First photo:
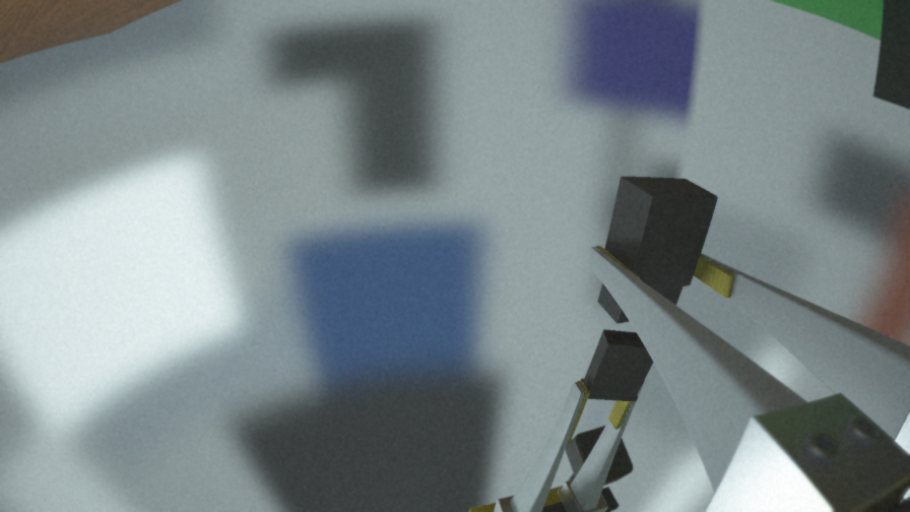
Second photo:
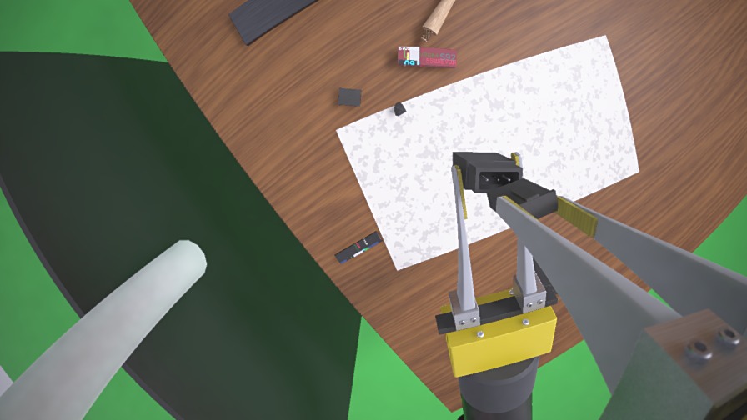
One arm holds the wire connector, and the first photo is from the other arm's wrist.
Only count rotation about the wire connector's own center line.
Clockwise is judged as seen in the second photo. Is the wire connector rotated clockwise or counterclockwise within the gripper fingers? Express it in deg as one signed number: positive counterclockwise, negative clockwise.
19
